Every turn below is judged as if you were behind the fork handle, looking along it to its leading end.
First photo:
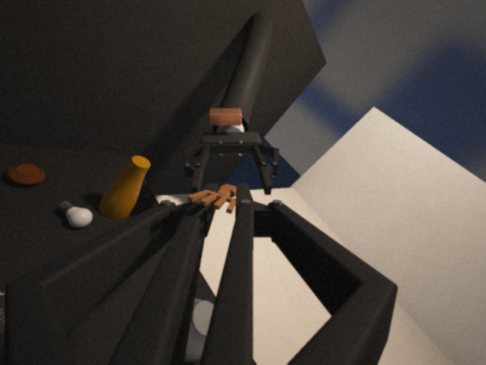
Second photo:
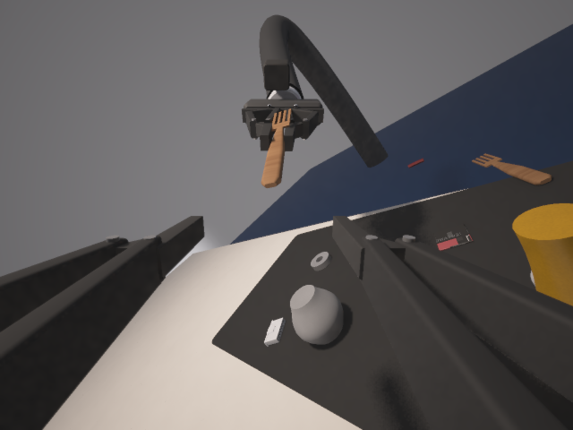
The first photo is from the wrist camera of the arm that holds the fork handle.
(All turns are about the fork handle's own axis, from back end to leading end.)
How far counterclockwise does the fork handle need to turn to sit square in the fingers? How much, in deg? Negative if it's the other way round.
16.9

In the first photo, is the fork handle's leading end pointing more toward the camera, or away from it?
Away
